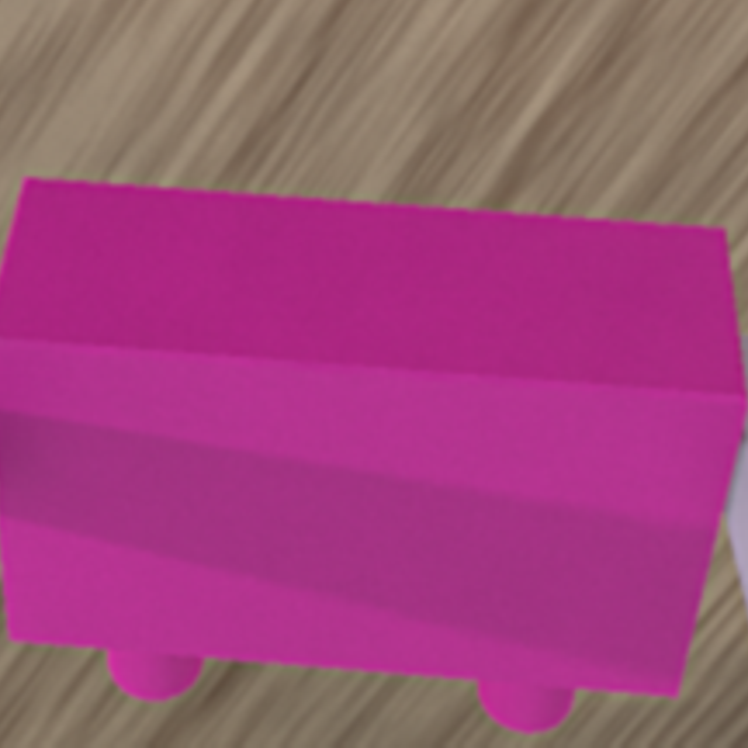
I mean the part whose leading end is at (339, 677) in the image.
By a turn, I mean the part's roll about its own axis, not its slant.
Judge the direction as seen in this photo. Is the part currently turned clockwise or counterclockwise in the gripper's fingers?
Clockwise
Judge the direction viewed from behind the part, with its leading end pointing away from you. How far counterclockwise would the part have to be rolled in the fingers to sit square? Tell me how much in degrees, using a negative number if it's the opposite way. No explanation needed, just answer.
2
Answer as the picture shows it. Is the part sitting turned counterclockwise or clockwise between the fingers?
Clockwise
